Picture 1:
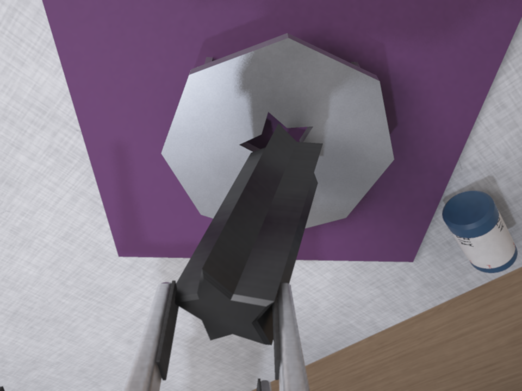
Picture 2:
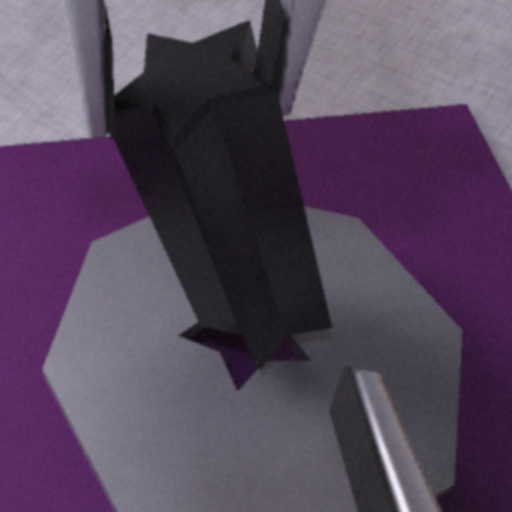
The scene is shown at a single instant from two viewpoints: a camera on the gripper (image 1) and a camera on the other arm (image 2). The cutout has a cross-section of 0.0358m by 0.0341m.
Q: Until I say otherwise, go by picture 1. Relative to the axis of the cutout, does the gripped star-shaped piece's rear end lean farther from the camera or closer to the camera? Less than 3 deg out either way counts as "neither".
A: Closer
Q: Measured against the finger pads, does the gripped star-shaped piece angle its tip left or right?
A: Right
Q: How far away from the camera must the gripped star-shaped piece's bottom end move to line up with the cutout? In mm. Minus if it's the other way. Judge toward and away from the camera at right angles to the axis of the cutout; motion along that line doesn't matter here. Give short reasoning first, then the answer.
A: Picture 1: tip at (289, 157), cutout at (278, 145)
Picture 2: tip at (266, 310), cutout at (246, 329)
Let g be the gap along the axis, d the offset away from picture 1's camera, and s the offset to the right in picture 1
s ≈ 4.5 mm
In picture 1 it looks 5.7 mm out along the axis: 0.55 g + 0.83 d - 0.02 s = 5.7
In picture 2 it looks 6.1 mm out along the axis: 0.51 g - 0.75 d + 0.43 s = 6.1
Solving: g = 9.3 mm, d = 0.8 mm
Answer: -0.8
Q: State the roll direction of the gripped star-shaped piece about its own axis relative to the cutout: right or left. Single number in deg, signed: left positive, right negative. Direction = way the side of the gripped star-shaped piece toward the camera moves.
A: +2
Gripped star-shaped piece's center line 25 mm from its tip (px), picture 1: (276, 188)
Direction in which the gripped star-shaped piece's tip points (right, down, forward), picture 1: [0.27, -0.59, 0.76]
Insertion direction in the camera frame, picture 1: [-0.01, -0.65, 0.76]
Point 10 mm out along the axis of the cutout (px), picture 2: (249, 310)
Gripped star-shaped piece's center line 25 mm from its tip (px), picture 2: (249, 258)
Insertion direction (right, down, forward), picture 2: [0.06, 0.63, 0.77]
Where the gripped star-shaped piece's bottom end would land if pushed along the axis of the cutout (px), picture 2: (262, 328)
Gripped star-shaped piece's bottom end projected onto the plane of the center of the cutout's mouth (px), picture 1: (288, 146)
